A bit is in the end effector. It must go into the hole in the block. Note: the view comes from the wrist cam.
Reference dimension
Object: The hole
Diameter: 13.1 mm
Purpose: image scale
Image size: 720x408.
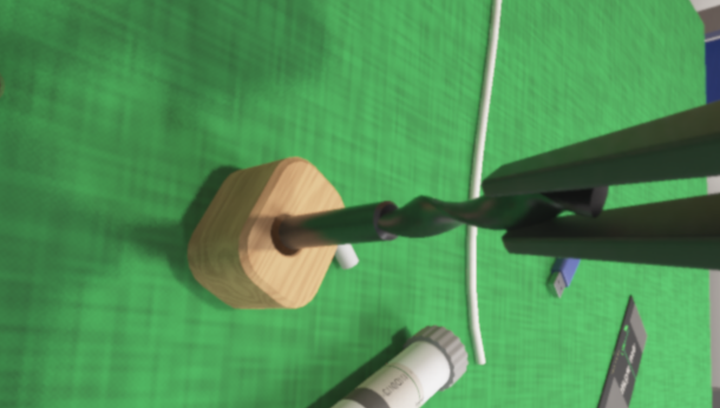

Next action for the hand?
Swing the bit's back end 9° away from the camera, pivoting on its leading end. Then push it straight in.
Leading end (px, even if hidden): [291, 232]
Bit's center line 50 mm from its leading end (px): [402, 219]
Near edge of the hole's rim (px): [271, 236]
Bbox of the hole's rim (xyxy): [271, 213, 303, 255]
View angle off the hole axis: 42°
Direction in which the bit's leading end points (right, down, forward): [-0.65, 0.02, 0.76]
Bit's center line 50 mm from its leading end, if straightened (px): [422, 214]
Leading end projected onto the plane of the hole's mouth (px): [289, 233]
